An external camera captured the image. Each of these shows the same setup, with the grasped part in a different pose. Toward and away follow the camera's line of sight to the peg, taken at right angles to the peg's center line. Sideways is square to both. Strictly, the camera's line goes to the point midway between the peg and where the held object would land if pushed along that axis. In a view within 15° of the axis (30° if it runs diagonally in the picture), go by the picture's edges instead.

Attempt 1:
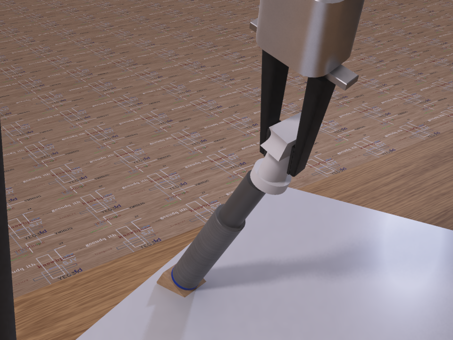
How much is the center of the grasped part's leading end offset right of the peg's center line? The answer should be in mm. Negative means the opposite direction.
6.5

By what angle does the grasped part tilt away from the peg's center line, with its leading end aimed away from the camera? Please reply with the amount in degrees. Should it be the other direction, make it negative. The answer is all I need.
-2

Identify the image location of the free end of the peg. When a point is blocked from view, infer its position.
[258, 180]

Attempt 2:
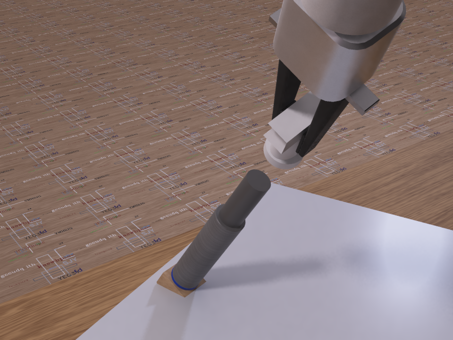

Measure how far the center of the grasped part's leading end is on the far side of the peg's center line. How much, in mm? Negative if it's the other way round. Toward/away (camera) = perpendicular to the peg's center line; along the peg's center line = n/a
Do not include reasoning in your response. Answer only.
6.5

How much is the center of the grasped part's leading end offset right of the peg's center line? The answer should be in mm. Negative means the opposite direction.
1.4

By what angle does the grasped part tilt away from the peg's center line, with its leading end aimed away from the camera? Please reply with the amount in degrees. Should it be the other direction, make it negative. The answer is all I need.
23

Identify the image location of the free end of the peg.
[258, 180]

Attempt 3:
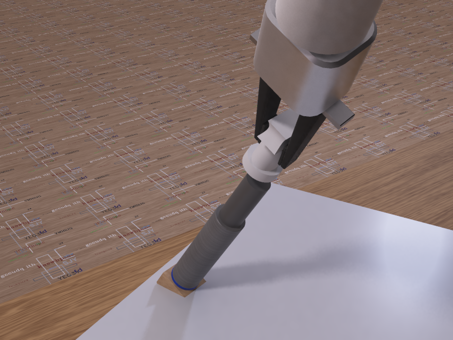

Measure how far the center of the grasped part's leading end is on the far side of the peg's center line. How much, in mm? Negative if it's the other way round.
2.1

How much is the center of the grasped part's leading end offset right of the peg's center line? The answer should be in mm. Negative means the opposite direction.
-6.1

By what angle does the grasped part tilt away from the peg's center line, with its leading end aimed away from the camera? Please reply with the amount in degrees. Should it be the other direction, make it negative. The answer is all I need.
1

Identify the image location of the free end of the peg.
[258, 180]

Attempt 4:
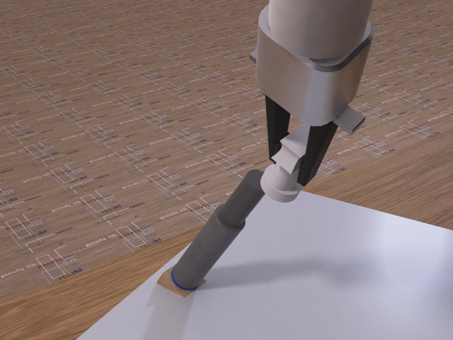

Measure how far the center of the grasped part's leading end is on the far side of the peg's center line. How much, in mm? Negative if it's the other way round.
-5.0

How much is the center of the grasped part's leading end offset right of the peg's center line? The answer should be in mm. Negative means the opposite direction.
16.6

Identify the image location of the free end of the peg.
[258, 180]

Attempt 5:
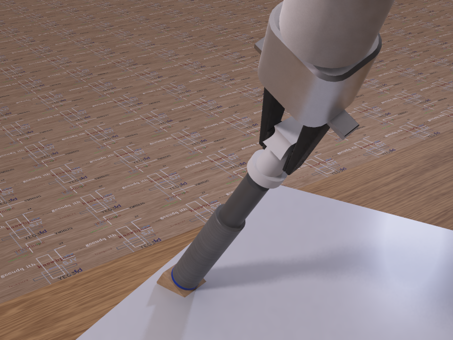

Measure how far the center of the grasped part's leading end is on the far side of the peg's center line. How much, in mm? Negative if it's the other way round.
0.0

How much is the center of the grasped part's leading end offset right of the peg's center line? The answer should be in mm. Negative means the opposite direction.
0.0

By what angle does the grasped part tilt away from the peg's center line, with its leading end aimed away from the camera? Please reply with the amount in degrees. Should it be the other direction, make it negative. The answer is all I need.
0

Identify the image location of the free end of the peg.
[258, 180]

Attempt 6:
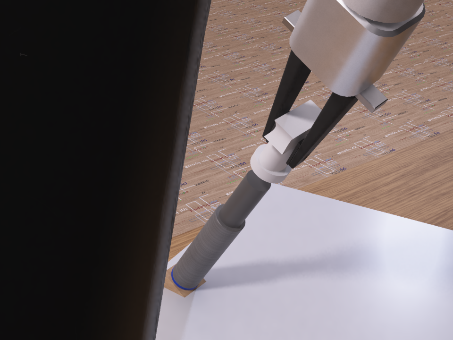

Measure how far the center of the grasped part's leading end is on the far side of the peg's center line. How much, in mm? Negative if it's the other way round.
-0.1

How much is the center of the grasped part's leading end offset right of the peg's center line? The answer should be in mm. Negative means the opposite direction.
-0.1

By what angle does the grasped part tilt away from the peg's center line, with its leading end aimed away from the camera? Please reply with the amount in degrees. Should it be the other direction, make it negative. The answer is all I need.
2

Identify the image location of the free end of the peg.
[258, 180]
